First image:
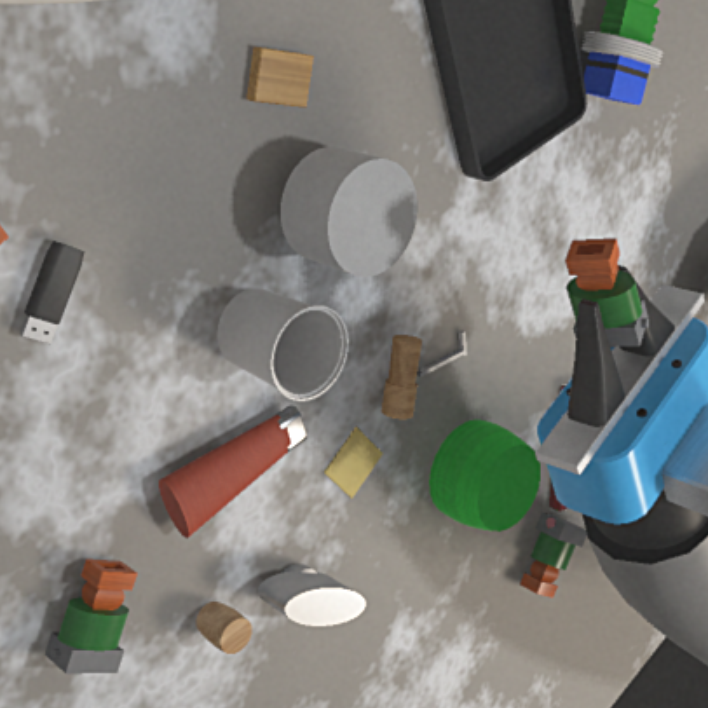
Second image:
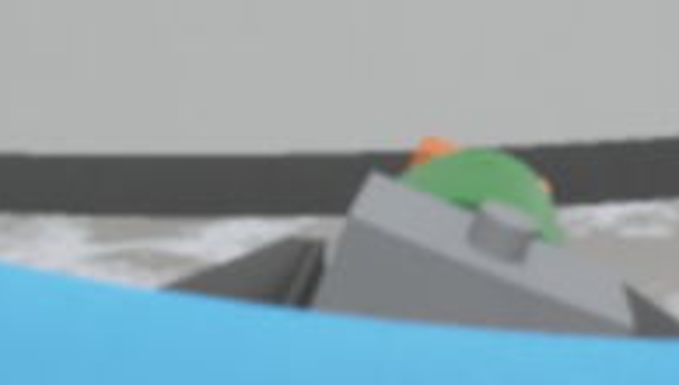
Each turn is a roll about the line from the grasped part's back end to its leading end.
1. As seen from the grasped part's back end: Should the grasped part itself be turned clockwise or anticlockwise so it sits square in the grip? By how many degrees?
anticlockwise, 18 deg
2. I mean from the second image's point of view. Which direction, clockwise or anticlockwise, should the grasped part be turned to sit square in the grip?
anticlockwise
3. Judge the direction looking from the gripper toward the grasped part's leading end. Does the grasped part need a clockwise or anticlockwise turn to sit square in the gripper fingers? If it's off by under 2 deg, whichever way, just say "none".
anticlockwise
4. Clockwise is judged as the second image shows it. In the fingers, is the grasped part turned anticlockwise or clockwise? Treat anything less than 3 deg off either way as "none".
clockwise
